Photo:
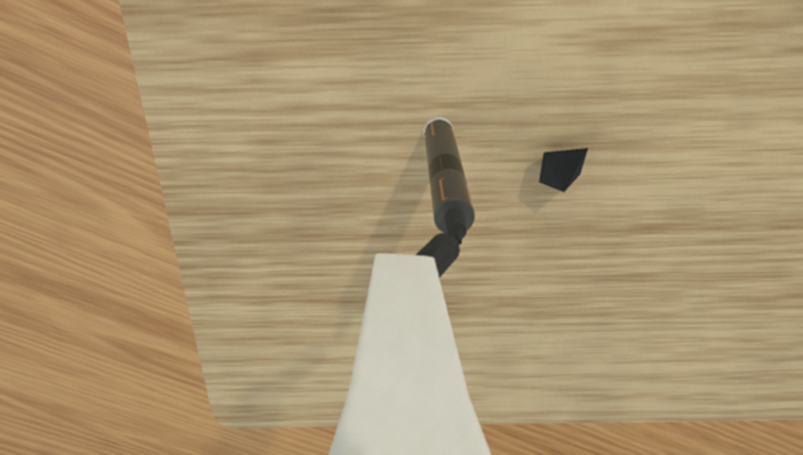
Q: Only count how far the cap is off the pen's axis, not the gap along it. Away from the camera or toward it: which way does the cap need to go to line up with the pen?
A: away

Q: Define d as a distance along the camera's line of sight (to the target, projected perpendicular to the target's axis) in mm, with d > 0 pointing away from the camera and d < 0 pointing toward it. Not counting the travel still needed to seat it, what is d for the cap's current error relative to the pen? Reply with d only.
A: -1

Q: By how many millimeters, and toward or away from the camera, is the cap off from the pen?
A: 1 mm toward the camera.

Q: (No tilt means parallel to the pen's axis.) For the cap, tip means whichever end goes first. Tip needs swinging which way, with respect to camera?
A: Toward the camera.

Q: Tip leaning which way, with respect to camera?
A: Away from the camera.

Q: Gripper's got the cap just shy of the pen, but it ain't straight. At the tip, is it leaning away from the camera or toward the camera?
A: Away

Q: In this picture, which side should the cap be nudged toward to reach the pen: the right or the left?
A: It should be nudged toward the right.

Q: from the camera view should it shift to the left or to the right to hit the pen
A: to the right

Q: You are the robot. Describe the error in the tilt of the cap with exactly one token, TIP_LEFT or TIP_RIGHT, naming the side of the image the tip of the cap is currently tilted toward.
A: TIP_RIGHT

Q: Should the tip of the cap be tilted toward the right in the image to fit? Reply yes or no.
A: no

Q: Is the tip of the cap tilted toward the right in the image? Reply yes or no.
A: yes
